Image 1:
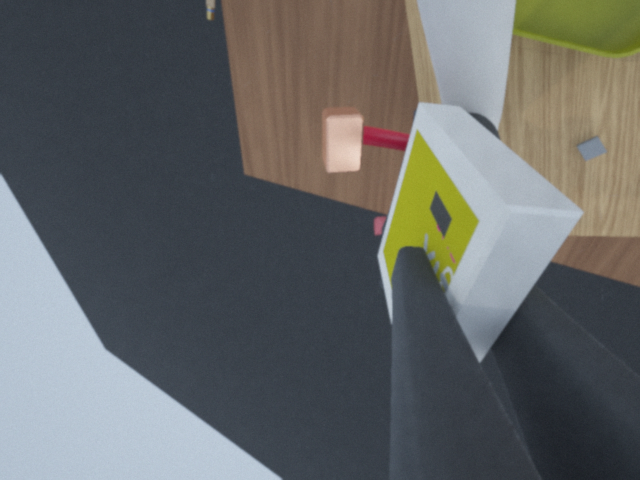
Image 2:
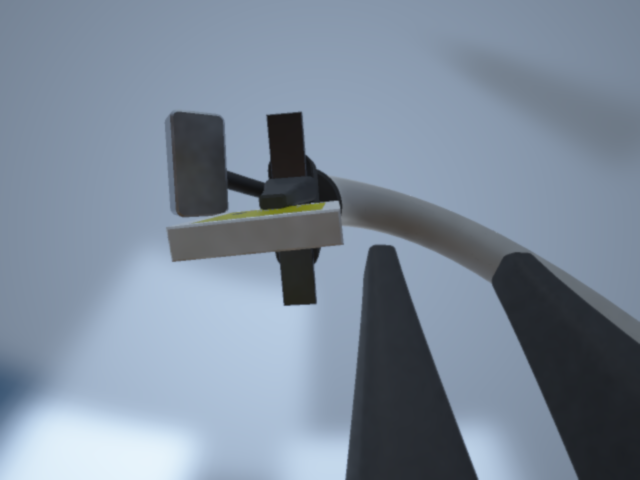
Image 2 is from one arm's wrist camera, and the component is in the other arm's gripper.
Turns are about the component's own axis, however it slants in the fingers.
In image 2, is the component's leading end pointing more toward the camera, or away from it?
toward
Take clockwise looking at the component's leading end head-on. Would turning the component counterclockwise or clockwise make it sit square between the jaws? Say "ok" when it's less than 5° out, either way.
ok
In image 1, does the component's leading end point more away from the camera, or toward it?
away
